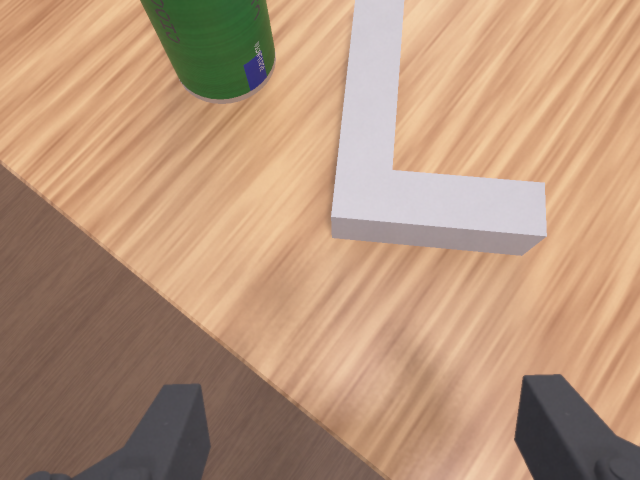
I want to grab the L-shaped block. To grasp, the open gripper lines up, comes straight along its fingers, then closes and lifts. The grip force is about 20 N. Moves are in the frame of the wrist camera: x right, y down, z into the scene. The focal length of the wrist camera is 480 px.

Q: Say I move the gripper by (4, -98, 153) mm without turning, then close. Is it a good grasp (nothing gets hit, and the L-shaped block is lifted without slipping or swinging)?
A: Yes

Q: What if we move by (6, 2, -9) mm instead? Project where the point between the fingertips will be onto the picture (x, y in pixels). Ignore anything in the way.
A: (395, 440)

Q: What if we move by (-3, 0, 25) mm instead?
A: (343, 380)

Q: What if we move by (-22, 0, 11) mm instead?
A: (267, 397)

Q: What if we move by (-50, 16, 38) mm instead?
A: (188, 419)

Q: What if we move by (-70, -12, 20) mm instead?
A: (95, 343)

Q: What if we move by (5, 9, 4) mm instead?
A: (380, 444)

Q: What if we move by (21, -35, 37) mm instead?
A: (420, 254)

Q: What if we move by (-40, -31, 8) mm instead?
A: (193, 273)
